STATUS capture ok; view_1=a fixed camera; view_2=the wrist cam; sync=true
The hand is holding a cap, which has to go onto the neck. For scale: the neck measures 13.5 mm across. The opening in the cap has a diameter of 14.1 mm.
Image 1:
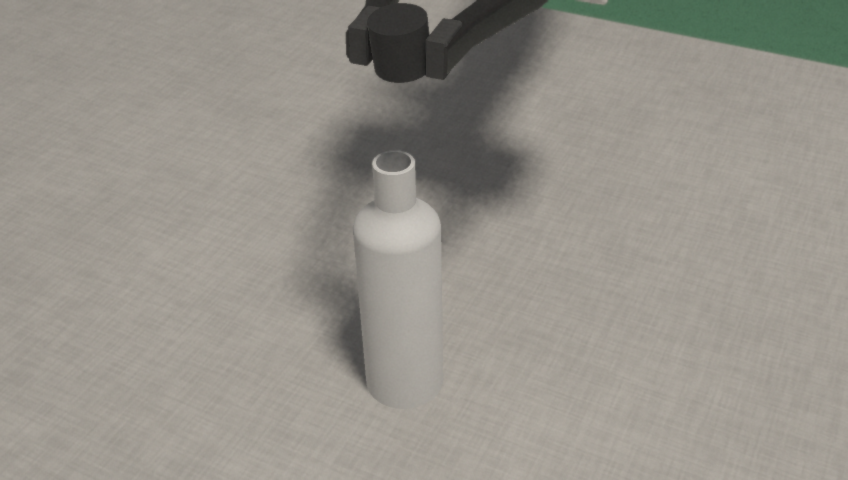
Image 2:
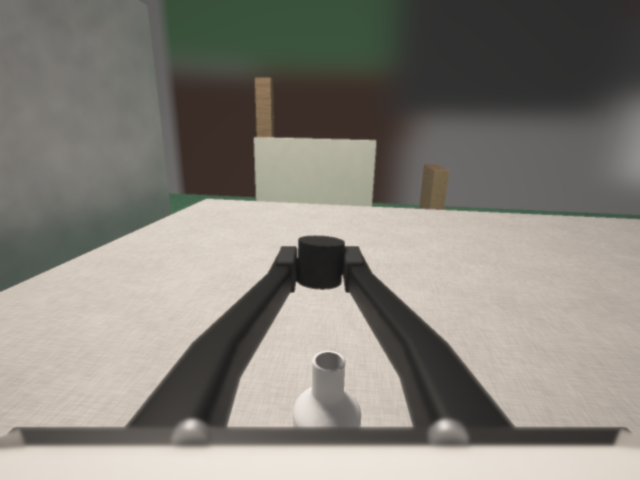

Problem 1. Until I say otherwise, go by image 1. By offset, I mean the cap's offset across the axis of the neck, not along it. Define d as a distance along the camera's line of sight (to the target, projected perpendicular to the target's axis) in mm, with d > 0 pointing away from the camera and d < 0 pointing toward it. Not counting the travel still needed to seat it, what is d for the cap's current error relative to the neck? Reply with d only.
-1.9
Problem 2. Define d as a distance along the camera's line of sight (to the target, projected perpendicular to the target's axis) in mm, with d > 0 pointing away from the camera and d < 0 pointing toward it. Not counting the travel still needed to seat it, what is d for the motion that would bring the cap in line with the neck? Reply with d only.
1.9
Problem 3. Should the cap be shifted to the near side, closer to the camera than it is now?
No
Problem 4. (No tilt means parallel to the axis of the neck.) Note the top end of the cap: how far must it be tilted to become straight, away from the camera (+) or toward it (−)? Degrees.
4°
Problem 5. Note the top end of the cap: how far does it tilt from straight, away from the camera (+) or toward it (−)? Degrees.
-4°
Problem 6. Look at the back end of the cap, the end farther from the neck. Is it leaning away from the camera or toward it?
Toward it
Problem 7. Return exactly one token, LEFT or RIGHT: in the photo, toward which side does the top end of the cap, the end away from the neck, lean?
LEFT
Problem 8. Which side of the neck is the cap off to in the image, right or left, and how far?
Right, 4.4 mm
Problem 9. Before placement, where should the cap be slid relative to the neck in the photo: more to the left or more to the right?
It should be slid more to the left.
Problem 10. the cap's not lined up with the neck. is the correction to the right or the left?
to the left
